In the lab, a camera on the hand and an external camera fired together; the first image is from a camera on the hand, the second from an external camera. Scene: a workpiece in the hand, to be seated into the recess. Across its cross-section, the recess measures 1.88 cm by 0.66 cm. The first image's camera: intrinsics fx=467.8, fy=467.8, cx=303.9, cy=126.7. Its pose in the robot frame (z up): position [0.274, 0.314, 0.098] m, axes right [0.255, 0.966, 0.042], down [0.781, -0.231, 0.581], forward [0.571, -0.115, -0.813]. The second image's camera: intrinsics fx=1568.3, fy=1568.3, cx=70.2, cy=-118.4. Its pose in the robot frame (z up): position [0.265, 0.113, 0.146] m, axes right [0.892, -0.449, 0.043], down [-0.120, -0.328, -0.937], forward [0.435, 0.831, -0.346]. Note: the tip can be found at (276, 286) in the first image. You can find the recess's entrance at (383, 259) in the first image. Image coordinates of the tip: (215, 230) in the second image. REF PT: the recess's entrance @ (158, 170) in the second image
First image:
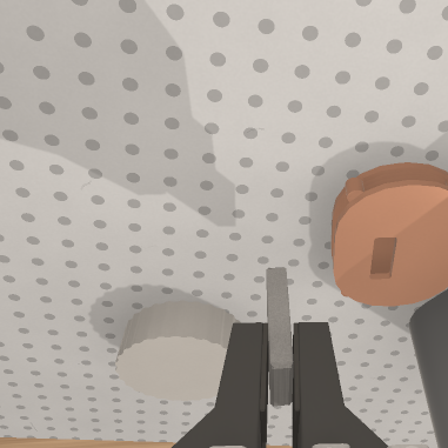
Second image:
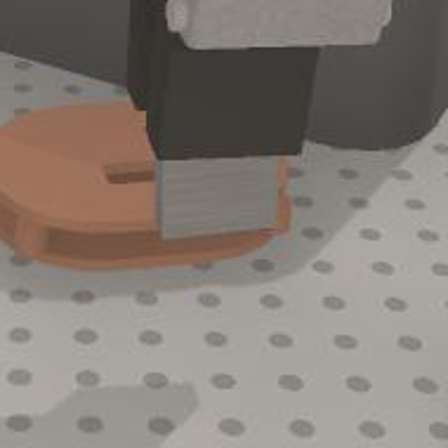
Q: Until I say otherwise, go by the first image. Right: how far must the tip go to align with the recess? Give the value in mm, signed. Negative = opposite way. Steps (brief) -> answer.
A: Tip at (276, 286), recess at (383, 259)
Gap along the axis ≈ 8.3 mm
Pushed straight in, it lands at (276, 262)
Its miss has a component of 106.4 px left
Scale that way ≈ 3.41 px/mm
Offset = 106.4 / 3.41 = 31.2 mm
Answer: 31.2
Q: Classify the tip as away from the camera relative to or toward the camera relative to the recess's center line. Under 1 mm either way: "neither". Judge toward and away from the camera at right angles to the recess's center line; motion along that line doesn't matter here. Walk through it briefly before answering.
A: The first image: tip at (276, 286), recess at (383, 259)
The second image: tip at (215, 230), recess at (158, 170)
Let g be the gap along the axis, d the offset away from the first image's camera, and s the offset to the right in the first image
s ≈ -31.2 mm
In the first image it looks 2.0 mm out along the axis: 0.79 g + 0.6 d + 0.08 s = 2.0
In the second image it looks 9.1 mm across the axis (right is positive): 0.92 d - 0.39 s = 9.1
Solving: g = 8.2 mm, d = -3.3 mm
Answer: Toward
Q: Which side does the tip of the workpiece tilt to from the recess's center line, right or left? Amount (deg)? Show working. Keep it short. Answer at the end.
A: Tip at (276, 286)
20 mm back along its center line: (279, 355)
If it were straight, that would be at (275, 357)
The difference has a component of 4.7 px right
At about 4.11 px/mm, that's 4.7 / 4.11 = 1.1 mm
Its tail end leans asin(1.1 / 20) = 3° that way, so its tip points left
Answer: Left, 3°
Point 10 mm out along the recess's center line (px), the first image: (389, 288)
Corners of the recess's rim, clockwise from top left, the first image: (374, 237), (397, 237), (390, 278), (369, 279)
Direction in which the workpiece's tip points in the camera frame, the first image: [-0.09, -0.54, 0.84]
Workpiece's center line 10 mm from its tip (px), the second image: (216, 170)
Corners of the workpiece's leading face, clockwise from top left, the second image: (158, 228), (264, 217), (272, 231), (165, 242)
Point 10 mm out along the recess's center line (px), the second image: (162, 118)
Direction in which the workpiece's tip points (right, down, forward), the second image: [0.01, 0.95, 0.31]
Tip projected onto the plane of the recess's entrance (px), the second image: (211, 277)
